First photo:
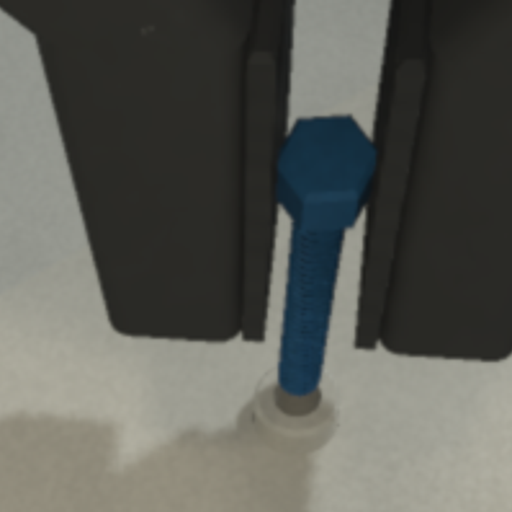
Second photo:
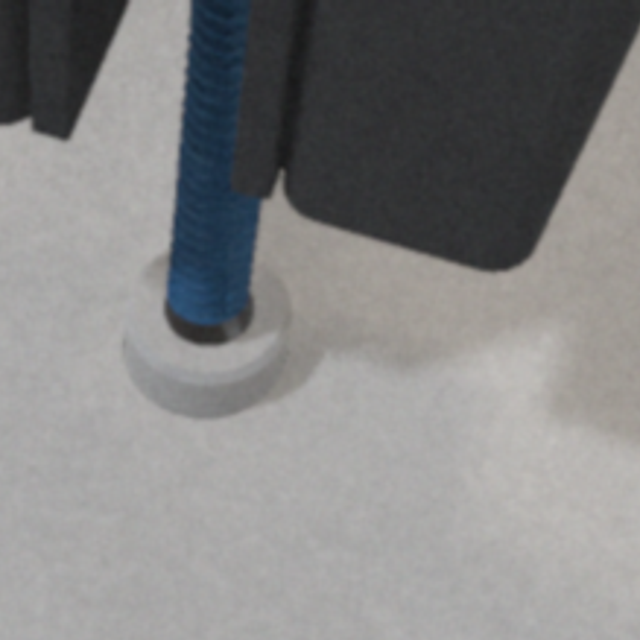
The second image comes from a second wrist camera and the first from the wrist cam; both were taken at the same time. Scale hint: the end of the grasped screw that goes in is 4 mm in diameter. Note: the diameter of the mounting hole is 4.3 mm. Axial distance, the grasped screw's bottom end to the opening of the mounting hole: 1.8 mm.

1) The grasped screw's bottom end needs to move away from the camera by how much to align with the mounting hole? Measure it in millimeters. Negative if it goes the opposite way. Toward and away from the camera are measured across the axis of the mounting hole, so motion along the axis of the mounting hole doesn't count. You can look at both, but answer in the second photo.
+1
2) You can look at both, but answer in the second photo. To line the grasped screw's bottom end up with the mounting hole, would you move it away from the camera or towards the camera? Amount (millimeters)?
1 mm away
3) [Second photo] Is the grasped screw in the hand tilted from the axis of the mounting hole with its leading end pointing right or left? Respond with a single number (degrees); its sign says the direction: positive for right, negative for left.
0
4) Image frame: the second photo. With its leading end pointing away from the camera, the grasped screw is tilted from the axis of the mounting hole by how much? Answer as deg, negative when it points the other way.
-7
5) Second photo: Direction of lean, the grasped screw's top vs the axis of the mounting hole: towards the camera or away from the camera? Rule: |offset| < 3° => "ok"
Away
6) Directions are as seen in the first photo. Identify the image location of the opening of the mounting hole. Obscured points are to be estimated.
[297, 396]
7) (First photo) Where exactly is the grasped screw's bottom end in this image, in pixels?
[299, 376]
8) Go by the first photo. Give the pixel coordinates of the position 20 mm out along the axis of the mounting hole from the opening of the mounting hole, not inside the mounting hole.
[312, 222]
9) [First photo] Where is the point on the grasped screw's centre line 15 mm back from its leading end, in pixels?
[312, 270]
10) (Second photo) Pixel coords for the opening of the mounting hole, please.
[209, 307]
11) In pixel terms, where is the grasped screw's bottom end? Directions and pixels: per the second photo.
[207, 294]
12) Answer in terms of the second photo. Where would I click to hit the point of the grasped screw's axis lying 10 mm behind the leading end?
[226, 121]
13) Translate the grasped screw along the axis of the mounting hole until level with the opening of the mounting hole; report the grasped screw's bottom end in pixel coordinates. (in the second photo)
[205, 318]
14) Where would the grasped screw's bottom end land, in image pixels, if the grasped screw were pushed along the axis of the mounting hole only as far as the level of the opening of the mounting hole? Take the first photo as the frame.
[297, 389]
